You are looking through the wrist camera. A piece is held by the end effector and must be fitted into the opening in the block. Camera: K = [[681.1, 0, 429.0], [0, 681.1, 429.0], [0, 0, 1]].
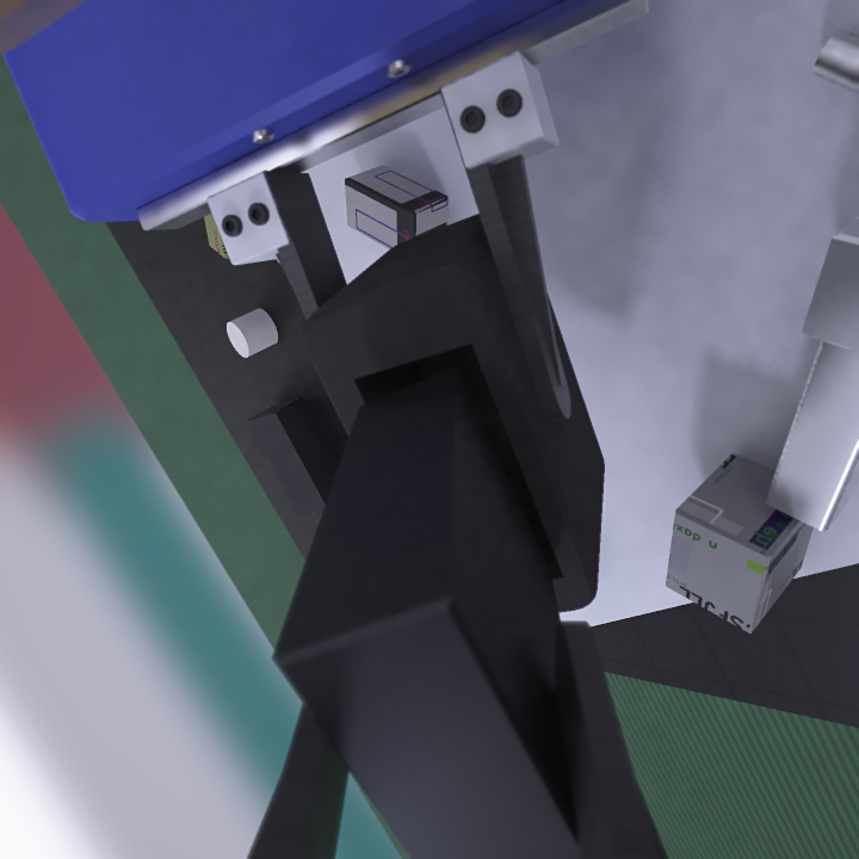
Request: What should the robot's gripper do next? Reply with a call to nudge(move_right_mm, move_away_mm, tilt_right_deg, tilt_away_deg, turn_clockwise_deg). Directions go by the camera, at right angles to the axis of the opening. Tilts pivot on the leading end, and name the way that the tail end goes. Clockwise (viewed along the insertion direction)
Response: nudge(-0.3, -0.3, -10, 8, 3)
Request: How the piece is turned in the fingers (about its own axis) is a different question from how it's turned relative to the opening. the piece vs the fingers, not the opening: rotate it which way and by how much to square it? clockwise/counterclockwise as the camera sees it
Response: clockwise, 24°
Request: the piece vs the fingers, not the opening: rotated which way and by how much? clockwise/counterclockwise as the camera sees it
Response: counterclockwise, 24°
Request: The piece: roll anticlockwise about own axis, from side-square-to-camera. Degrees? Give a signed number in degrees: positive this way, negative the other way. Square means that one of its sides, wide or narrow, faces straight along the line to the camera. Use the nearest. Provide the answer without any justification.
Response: 23
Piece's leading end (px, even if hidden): (459, 491)
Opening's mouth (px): (462, 481)
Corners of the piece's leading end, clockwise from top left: (365, 407), (453, 370), (545, 568), (465, 595)
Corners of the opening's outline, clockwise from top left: (353, 379), (471, 343), (563, 577), (455, 593)
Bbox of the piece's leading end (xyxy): [365, 370, 545, 595]
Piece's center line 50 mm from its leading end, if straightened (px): (397, 654)
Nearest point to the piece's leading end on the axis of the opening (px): (459, 490)
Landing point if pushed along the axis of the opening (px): (463, 483)
